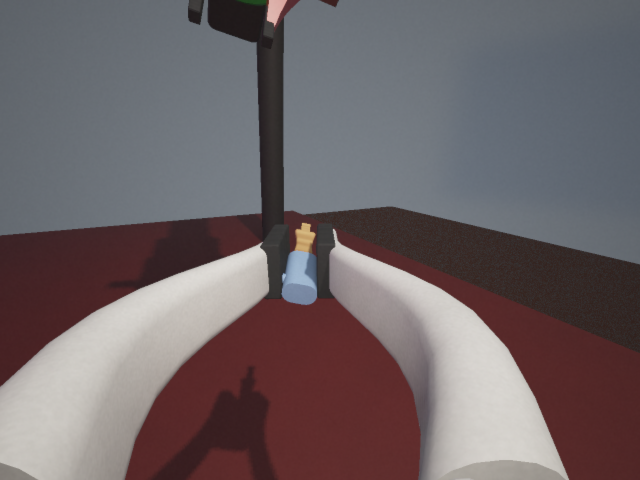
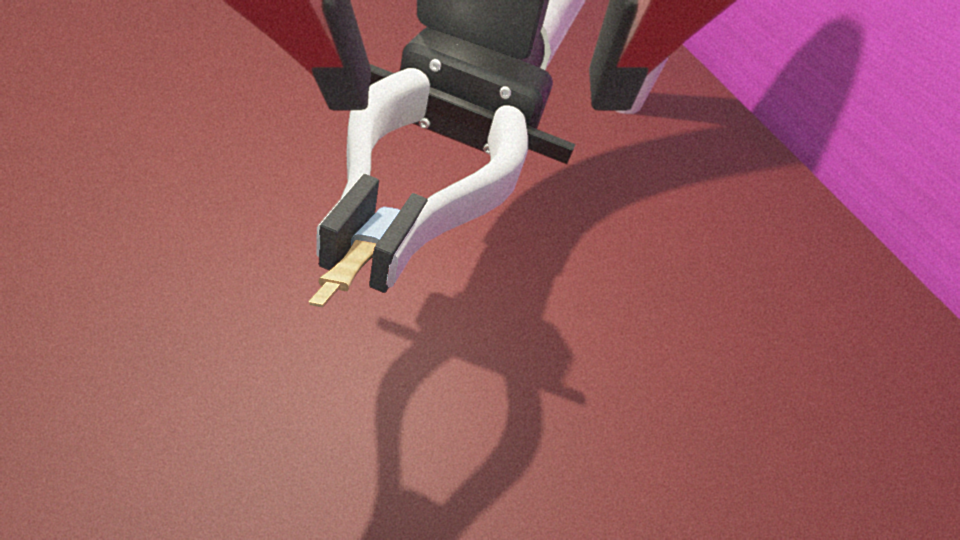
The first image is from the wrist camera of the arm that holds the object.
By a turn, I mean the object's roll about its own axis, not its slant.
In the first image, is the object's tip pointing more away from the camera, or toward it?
away
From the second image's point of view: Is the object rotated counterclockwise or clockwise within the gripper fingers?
counterclockwise
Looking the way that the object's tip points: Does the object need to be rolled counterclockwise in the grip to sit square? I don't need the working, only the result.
yes
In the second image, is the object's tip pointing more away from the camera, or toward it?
toward
